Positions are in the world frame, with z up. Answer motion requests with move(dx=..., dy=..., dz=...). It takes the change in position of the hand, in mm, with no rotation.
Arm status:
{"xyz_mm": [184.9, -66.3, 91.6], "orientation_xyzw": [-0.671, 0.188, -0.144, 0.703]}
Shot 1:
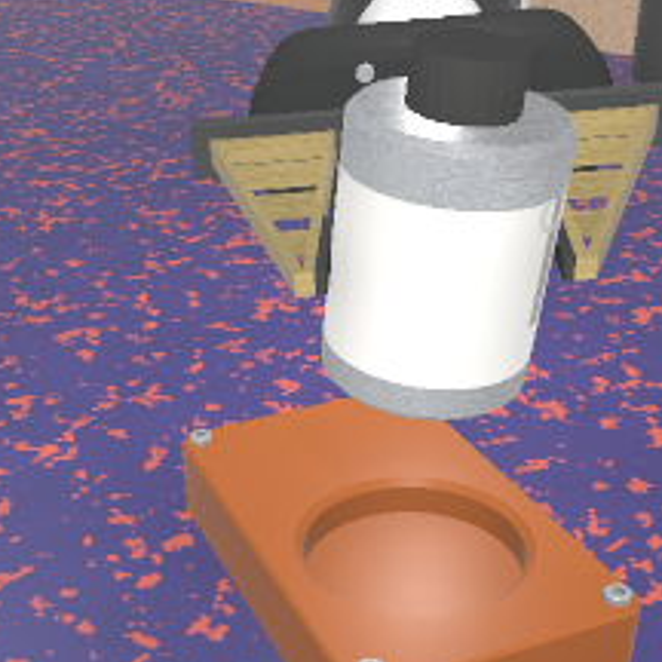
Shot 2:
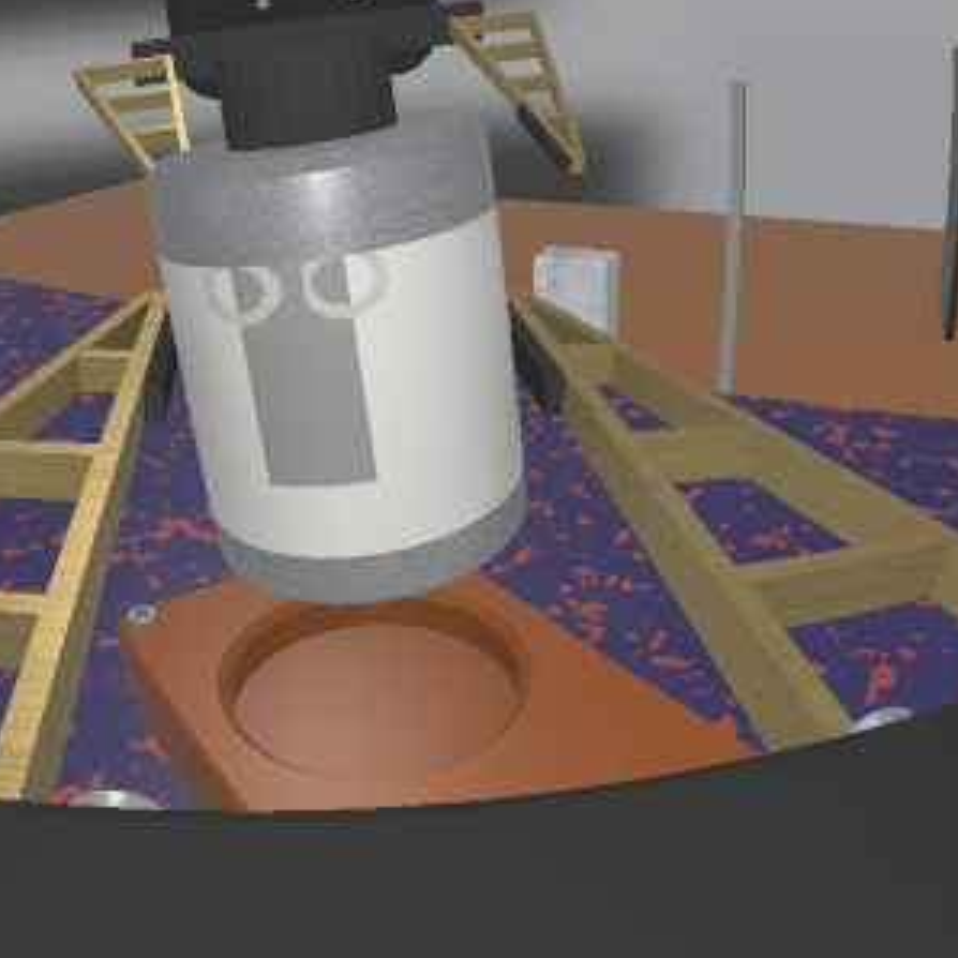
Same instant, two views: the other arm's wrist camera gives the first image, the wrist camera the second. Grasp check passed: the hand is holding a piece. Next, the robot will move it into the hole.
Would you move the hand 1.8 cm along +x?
move(dx=18.0, dy=0.0, dz=0.0)
